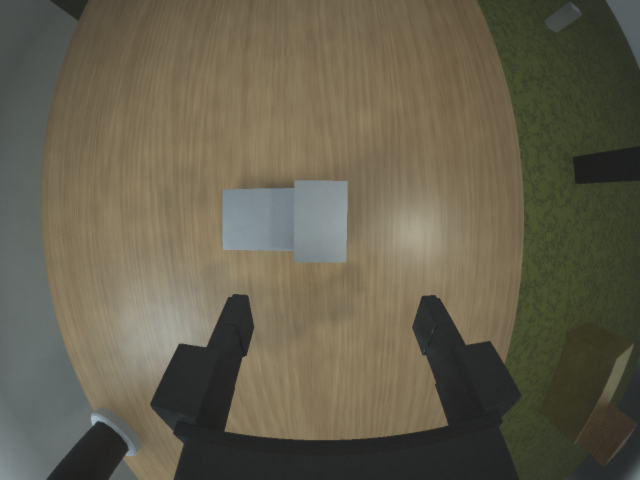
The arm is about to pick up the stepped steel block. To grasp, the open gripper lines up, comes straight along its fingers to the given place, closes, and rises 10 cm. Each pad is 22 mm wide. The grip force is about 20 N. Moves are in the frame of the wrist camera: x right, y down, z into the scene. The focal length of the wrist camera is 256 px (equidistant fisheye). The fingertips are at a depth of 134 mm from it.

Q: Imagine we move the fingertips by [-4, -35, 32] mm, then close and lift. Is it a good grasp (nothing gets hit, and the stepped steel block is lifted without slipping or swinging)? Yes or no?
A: Yes

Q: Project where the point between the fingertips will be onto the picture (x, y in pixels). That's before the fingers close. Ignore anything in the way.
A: [327, 248]

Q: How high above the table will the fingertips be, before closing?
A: 34 mm

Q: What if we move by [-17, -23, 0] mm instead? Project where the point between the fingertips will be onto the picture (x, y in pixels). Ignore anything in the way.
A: [303, 273]

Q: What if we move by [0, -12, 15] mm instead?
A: [334, 287]

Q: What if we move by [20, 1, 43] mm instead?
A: [360, 298]

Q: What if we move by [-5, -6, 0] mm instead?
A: [327, 304]
